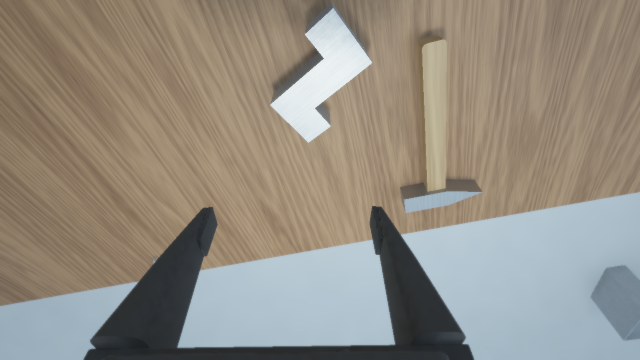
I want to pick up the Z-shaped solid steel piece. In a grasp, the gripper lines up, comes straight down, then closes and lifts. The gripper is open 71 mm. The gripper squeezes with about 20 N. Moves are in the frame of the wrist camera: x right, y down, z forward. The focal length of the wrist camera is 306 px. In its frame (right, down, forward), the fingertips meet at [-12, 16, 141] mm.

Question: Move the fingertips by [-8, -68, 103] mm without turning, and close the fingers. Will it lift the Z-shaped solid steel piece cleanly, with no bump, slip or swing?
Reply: No.

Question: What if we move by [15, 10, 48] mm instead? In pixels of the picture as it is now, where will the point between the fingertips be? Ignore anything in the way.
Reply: [325, 221]

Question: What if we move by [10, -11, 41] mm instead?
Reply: [315, 188]

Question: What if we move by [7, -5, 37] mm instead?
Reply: [310, 199]

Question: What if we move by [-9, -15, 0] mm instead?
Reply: [273, 182]

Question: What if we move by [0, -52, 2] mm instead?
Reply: [293, 102]

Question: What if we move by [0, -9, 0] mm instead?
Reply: [293, 194]

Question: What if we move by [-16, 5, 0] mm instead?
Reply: [257, 224]

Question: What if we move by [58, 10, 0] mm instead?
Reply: [419, 236]
